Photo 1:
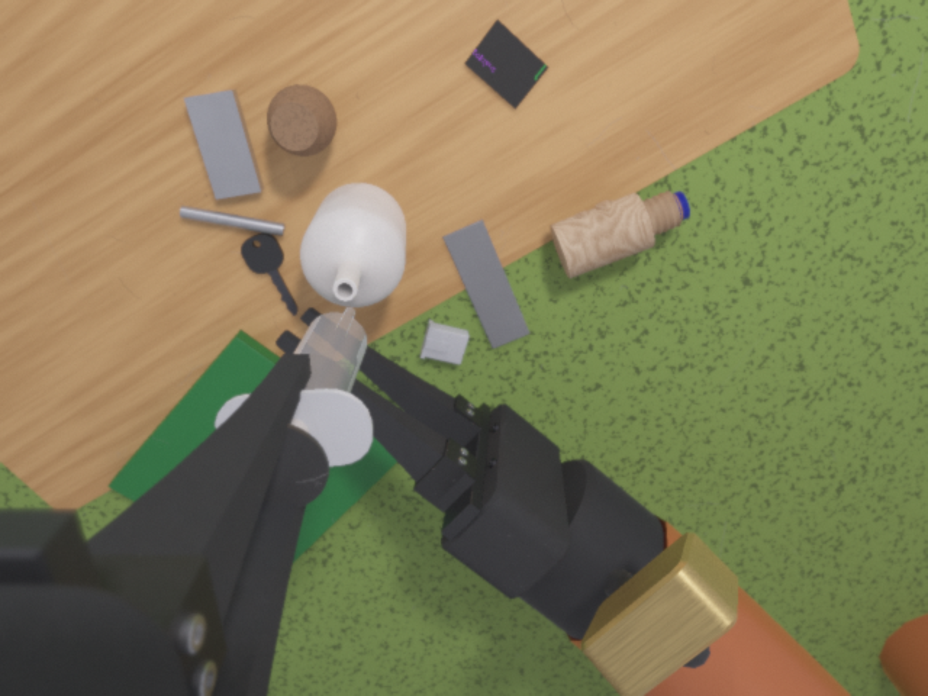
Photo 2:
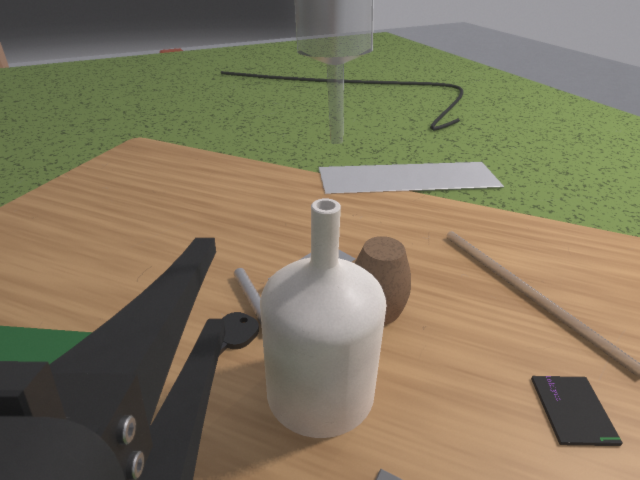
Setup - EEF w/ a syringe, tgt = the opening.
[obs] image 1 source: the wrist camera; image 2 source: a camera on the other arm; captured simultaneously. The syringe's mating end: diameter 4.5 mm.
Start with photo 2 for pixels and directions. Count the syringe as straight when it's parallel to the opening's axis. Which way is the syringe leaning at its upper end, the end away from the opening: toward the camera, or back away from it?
Back away from it
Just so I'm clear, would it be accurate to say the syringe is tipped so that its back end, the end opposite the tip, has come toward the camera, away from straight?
No
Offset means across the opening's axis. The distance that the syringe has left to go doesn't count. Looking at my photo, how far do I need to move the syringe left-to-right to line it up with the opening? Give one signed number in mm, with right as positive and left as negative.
-2.6 mm
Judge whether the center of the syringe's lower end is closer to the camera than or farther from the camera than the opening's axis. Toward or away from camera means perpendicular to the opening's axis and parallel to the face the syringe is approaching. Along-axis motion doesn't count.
Closer
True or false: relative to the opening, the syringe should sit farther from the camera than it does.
True
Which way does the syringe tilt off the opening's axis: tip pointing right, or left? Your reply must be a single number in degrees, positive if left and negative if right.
-3
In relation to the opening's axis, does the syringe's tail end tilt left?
Yes
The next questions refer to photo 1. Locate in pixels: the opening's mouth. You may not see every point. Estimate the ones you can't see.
[344, 290]
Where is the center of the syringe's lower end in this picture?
[350, 311]
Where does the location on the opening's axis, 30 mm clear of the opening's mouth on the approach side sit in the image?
[336, 320]
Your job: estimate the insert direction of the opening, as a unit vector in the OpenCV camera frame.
[-0.07, -0.43, 0.90]
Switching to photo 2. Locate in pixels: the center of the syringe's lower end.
[336, 142]
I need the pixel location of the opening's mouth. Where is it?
[325, 205]
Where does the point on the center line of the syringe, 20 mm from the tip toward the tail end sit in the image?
[335, 67]
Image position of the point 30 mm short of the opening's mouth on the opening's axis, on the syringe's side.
[328, 111]
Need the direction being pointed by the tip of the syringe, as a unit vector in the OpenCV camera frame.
[0.03, 0.86, 0.52]
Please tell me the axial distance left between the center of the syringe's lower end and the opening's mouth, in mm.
22.4
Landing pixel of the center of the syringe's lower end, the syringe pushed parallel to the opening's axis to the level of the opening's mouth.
[334, 210]
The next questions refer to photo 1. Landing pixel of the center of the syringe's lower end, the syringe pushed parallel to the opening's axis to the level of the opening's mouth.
[355, 289]
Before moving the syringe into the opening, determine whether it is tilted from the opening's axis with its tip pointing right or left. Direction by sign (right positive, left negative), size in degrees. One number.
5
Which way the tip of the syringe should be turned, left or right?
It should be turned to the left.
